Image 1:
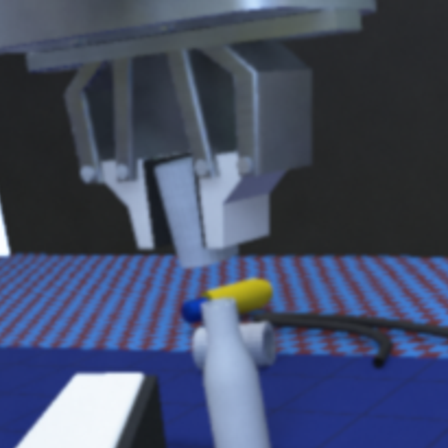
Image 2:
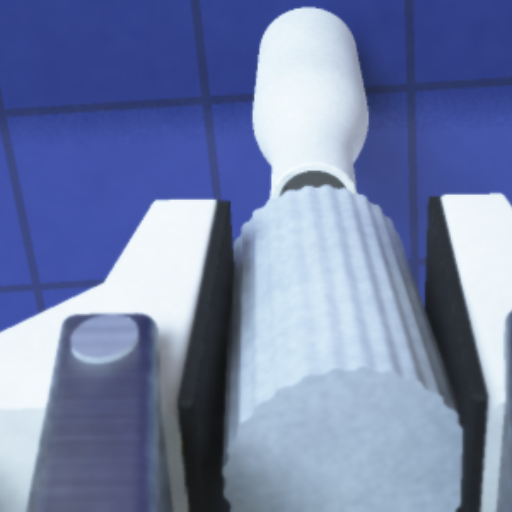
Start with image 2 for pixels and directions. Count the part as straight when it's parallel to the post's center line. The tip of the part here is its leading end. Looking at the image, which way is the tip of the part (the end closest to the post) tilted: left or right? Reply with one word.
left
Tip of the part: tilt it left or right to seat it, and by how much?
Right by 3°
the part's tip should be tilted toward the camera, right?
yes
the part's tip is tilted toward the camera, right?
no
